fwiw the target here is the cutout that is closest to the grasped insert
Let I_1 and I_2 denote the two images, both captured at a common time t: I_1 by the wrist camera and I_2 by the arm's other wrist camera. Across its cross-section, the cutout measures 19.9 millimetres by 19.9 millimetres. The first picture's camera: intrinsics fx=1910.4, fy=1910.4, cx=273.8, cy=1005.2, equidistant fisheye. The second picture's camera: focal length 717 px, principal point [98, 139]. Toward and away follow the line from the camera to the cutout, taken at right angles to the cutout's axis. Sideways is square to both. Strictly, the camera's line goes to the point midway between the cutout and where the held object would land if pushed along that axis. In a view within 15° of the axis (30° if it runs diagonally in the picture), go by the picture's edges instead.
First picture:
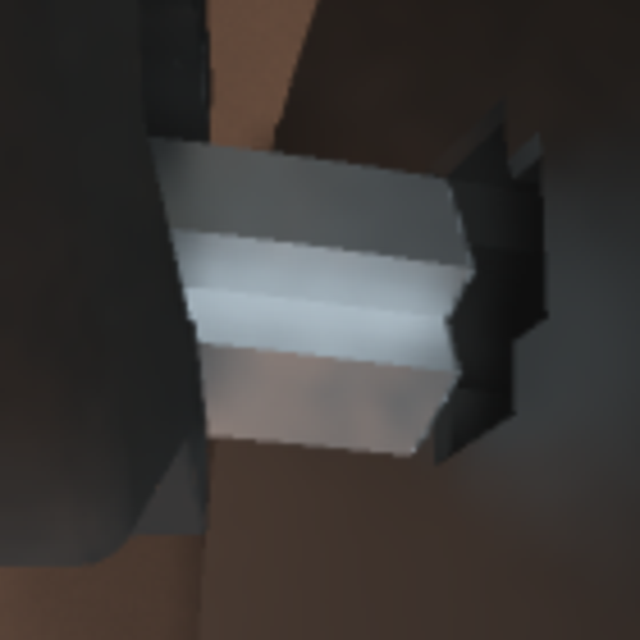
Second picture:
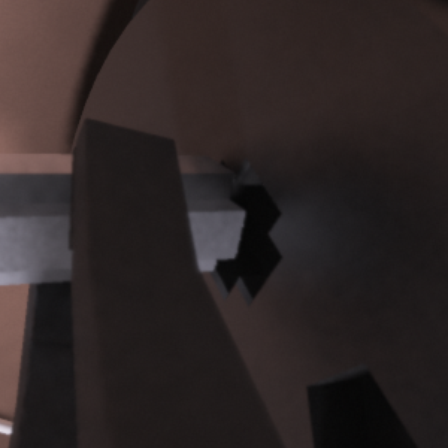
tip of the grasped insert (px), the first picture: [420, 317]
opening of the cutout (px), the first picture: [468, 283]
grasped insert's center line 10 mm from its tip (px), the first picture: [275, 298]
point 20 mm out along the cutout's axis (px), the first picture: [164, 243]
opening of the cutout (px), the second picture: [235, 230]
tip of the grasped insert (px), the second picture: [214, 212]
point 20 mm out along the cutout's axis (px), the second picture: [127, 235]
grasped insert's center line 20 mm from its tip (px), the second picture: [108, 215]
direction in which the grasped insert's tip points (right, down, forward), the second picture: [0.91, 0.02, 0.42]
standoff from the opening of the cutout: 1.3 mm
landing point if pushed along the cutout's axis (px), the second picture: [220, 212]
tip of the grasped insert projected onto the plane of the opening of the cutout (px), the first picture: [439, 319]
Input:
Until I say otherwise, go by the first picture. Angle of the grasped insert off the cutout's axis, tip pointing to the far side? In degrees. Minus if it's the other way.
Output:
0
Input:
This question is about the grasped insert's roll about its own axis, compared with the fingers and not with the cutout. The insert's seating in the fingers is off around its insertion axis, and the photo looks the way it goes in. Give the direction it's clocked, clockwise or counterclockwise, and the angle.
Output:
counterclockwise, 24°
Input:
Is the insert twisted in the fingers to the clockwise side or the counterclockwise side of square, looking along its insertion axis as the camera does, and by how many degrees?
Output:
the counterclockwise side, 24 degrees
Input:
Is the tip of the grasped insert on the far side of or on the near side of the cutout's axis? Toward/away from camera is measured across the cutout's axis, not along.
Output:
far side
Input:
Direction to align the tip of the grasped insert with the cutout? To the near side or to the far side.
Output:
near side
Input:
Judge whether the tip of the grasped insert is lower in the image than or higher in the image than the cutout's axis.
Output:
lower
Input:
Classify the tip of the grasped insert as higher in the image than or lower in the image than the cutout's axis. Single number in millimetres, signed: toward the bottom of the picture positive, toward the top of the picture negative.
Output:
+2.6
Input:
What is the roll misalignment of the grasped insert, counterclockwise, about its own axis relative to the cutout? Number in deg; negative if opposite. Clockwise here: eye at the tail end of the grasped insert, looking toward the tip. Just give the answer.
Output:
+24
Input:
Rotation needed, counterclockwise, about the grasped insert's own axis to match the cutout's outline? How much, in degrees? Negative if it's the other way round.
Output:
-24
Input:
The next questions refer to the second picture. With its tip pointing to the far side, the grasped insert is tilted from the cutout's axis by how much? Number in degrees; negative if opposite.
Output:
0
